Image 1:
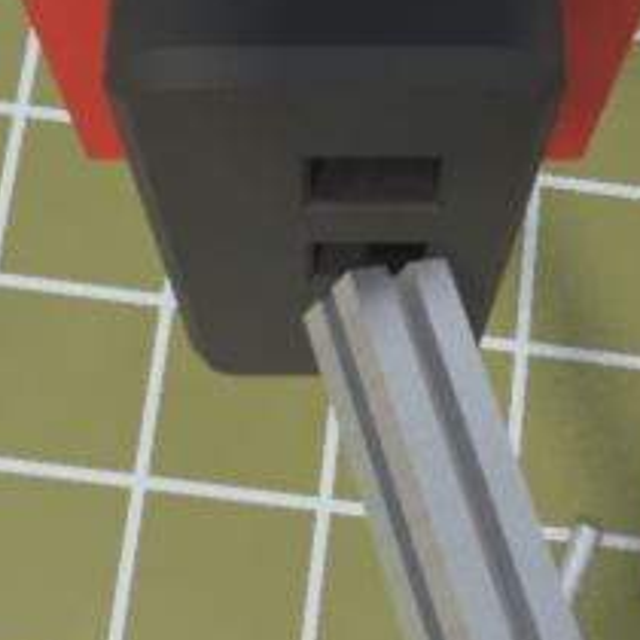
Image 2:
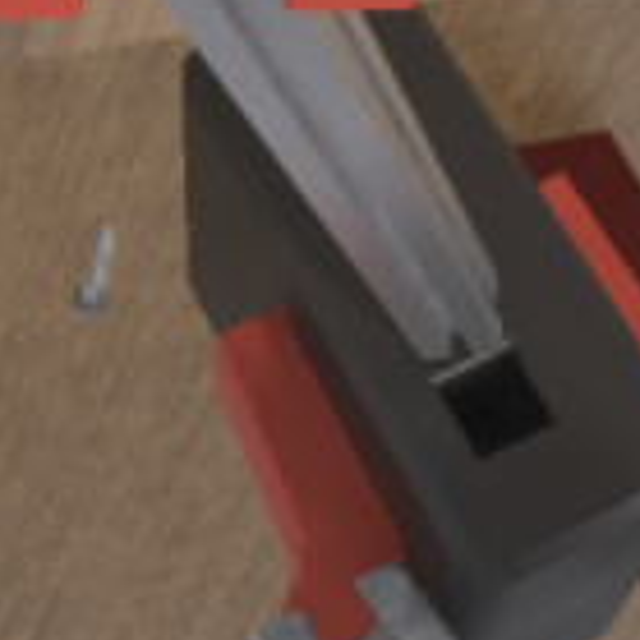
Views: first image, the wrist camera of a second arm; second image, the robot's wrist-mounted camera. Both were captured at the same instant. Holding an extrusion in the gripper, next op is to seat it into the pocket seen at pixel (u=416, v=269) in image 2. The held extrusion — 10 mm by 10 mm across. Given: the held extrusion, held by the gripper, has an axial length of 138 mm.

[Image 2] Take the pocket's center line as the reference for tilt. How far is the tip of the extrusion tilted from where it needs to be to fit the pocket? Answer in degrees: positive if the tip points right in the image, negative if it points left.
+13°
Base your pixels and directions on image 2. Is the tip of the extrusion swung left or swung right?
It's swung right.
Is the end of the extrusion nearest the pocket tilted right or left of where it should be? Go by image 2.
right
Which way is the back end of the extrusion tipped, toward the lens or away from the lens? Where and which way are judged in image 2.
Toward the lens
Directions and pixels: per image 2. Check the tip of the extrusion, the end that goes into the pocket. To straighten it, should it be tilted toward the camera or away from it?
Toward the camera
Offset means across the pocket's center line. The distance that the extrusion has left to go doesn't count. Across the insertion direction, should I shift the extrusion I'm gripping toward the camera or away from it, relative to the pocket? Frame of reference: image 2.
I should shift it away from the camera.
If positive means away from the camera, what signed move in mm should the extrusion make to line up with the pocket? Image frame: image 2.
+8 mm
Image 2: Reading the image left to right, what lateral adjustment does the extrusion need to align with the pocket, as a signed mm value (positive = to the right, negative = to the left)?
-7 mm
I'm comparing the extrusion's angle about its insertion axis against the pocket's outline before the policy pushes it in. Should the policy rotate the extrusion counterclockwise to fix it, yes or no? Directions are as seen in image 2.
Yes.
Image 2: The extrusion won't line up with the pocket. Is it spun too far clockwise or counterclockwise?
It's spun 25° too far clockwise.
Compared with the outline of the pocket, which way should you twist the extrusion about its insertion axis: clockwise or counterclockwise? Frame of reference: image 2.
Twist it counterclockwise.
